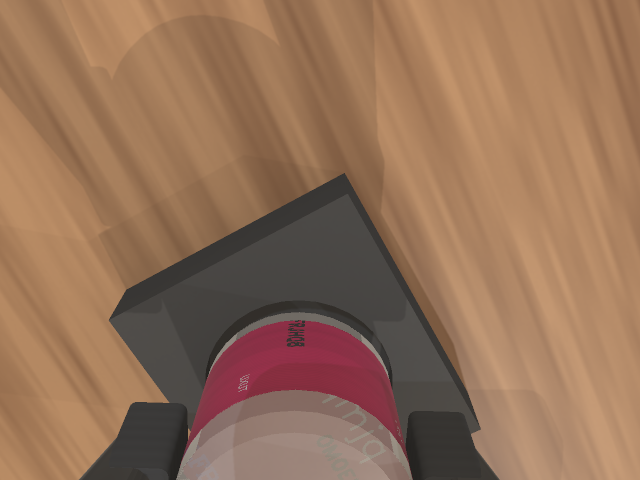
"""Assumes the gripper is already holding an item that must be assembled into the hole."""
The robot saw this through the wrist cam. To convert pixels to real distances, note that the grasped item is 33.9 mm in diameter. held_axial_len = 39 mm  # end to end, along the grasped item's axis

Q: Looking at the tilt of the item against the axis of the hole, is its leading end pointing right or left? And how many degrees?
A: 0 deg
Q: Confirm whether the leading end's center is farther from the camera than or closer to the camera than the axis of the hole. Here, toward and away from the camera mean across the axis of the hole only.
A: farther
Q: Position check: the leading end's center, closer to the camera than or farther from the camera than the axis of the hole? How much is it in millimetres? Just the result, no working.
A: 1 mm farther
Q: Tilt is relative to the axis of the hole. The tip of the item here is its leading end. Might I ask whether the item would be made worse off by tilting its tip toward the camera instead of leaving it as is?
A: No
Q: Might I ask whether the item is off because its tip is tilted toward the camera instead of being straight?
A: No
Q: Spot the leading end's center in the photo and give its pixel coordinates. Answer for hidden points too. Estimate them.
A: [298, 394]
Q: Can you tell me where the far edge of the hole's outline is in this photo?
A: [296, 462]
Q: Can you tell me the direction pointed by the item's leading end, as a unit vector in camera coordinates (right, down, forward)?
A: [-0.01, -0.27, 0.96]
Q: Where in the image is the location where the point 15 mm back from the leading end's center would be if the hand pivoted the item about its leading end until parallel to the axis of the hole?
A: [297, 444]
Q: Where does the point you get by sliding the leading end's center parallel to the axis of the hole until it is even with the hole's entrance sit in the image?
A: [299, 389]
